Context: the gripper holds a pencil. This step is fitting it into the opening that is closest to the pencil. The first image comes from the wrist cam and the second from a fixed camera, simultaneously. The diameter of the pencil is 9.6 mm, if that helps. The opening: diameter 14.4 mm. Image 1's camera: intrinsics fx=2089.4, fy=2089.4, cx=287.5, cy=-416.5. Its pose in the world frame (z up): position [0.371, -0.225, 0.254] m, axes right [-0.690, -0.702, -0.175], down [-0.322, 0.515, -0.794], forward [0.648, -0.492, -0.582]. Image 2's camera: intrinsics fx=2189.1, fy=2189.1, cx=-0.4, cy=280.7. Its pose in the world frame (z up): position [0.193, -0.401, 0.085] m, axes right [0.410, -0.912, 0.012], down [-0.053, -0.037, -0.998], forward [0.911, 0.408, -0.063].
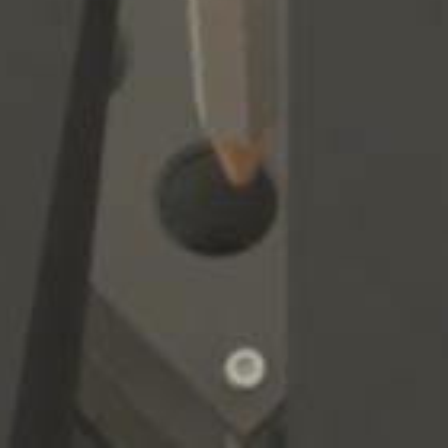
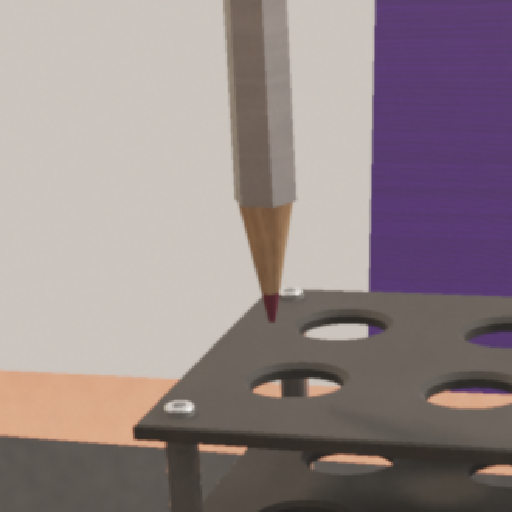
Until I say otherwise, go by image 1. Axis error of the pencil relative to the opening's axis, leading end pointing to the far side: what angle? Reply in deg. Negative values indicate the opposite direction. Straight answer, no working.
0
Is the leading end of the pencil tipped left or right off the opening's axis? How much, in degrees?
0°
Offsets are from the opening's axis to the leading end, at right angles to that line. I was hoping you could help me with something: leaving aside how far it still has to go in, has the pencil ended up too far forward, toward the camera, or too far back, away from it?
forward
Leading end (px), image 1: [242, 193]
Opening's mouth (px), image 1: [219, 198]
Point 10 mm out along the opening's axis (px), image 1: [216, 157]
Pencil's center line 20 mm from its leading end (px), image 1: [237, 103]
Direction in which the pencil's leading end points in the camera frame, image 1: [0.01, 0.70, 0.72]
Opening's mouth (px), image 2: [296, 379]
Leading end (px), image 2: [272, 321]
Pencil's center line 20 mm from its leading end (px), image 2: [265, 192]
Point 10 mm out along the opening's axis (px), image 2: [292, 317]
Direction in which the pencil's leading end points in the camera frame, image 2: [0.09, 0.96, 0.28]
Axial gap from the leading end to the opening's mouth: 11.1 mm
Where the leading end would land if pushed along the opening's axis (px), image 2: [276, 391]
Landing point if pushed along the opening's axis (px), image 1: [243, 237]
